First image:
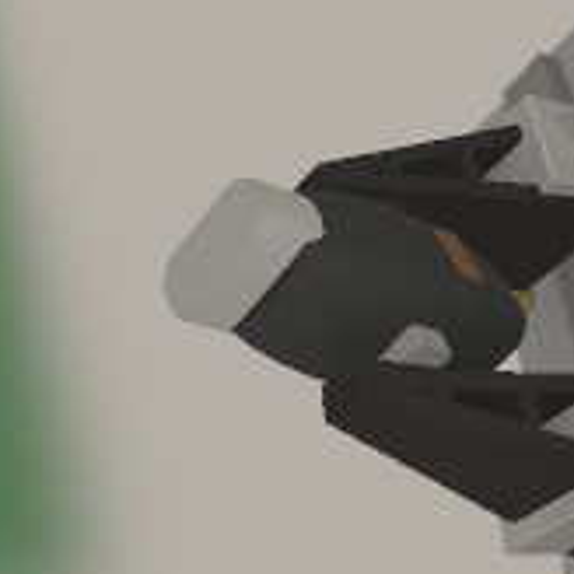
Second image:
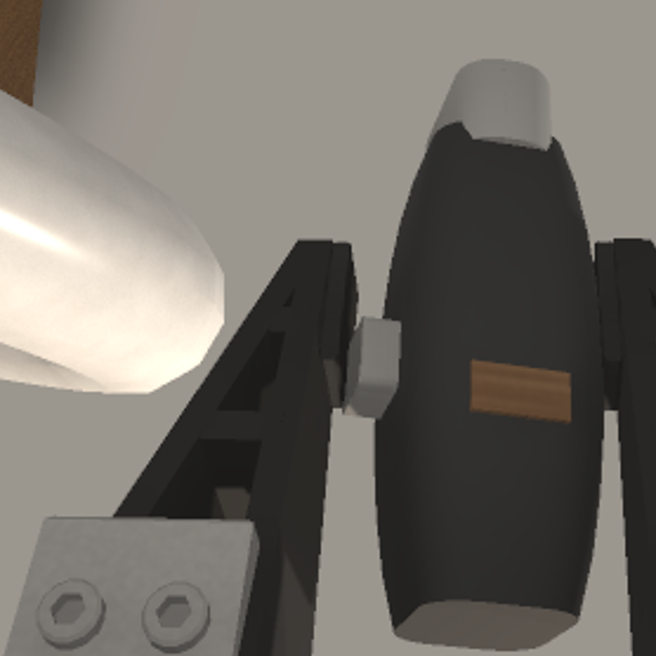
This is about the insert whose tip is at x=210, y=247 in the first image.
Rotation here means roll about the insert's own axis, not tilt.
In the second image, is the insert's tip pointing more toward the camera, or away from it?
Away
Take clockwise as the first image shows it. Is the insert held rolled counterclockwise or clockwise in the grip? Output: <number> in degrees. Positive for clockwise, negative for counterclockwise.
-17.2
